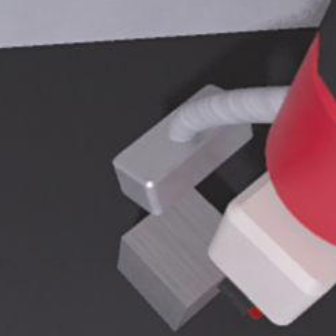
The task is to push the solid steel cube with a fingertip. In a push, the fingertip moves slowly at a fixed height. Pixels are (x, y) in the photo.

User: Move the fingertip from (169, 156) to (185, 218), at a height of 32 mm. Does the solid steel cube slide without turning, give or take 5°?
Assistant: No.

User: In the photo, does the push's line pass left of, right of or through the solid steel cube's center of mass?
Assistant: Right of it

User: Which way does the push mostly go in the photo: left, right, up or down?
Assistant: down
